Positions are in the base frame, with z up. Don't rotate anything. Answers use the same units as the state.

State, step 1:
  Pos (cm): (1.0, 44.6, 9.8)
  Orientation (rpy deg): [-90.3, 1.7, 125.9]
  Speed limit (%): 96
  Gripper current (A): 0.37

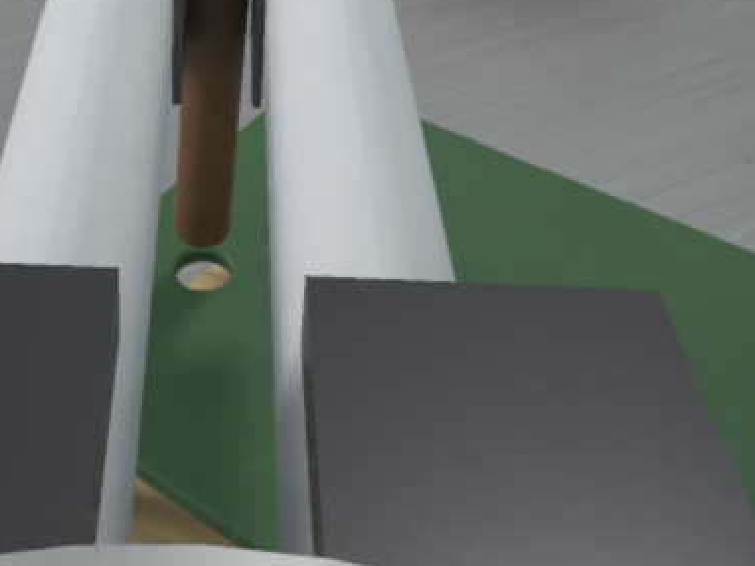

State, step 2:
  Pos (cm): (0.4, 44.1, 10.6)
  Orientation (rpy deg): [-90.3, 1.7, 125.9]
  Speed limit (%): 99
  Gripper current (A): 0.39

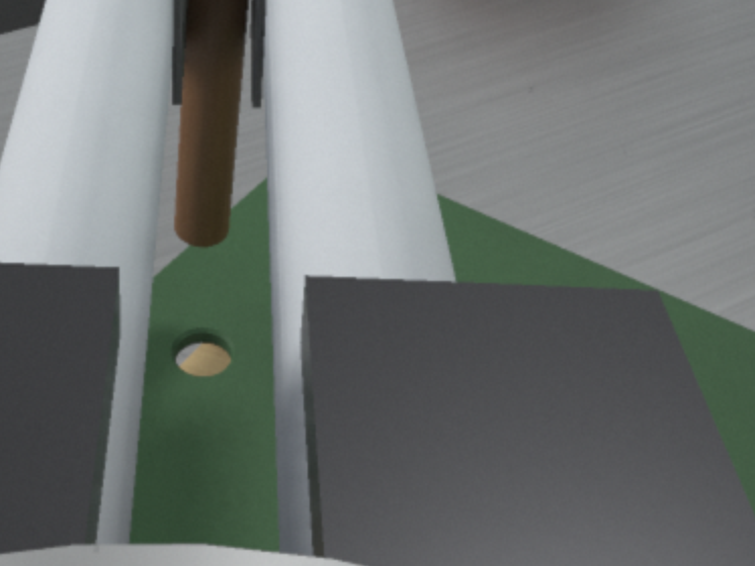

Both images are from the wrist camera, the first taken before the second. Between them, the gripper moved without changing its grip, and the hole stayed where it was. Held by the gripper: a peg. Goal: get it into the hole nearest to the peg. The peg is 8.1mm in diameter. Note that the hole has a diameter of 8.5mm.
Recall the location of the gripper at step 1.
(1.0, 44.6, 9.8)
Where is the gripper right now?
(0.4, 44.1, 10.6)
